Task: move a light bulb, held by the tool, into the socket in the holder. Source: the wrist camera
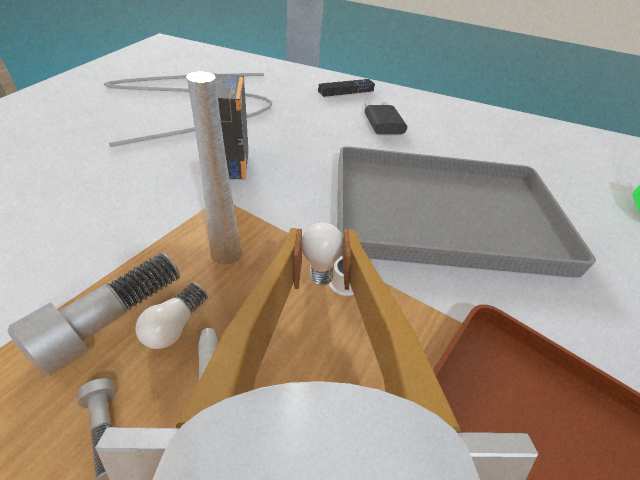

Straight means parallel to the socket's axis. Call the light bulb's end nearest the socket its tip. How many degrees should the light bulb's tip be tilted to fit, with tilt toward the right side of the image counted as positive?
-4°

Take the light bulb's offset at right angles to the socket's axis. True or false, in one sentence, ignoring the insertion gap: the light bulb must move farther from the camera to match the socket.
True, it must move farther from the camera.

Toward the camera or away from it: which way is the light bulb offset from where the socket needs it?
Toward

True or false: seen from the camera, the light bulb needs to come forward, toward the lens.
False

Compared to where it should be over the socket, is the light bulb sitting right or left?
left

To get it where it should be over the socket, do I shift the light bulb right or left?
right

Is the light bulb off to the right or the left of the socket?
It's off to the left.

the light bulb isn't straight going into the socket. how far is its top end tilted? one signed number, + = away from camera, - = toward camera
-3°

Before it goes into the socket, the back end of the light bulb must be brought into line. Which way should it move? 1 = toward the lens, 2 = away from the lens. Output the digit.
2
